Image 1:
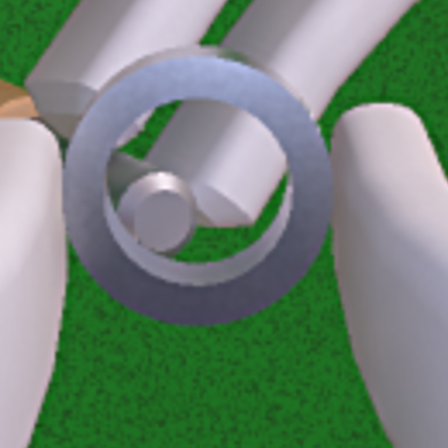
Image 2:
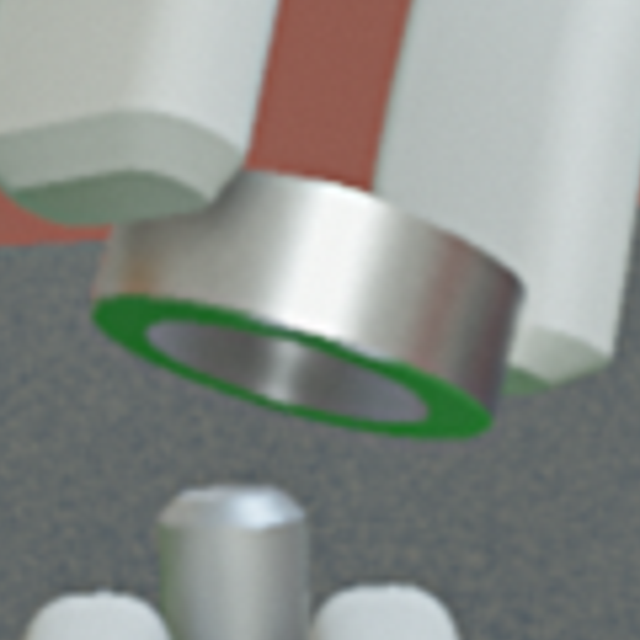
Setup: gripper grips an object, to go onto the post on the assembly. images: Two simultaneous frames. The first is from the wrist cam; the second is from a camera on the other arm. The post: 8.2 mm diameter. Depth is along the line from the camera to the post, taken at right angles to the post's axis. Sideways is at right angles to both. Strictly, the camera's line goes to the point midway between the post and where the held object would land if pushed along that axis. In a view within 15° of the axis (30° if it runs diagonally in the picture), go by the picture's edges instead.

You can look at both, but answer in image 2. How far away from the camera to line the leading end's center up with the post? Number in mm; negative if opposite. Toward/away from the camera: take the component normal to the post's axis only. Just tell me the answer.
4.3

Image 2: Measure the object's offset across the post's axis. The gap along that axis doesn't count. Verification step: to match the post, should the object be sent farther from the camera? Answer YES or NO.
YES

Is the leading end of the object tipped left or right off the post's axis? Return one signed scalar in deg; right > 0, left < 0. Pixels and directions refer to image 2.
-18

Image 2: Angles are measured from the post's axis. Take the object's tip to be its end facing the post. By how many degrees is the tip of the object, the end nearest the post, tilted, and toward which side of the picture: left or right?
18° to the left

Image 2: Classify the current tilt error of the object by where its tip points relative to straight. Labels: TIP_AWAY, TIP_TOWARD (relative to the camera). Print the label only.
TIP_TOWARD

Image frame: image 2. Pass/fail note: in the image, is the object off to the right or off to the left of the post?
Off to the right

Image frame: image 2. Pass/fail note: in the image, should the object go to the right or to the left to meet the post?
To the left
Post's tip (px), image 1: (162, 220)
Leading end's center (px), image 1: (197, 174)
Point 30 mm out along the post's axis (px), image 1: (321, 301)
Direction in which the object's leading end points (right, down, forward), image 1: [-0.01, -0.07, 1.00]
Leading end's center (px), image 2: (287, 373)
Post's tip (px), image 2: (229, 493)
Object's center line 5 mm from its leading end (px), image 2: (312, 286)
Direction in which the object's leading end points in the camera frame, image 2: [-0.28, 0.94, -0.19]
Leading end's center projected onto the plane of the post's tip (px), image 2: (292, 500)
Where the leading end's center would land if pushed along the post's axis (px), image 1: (165, 160)
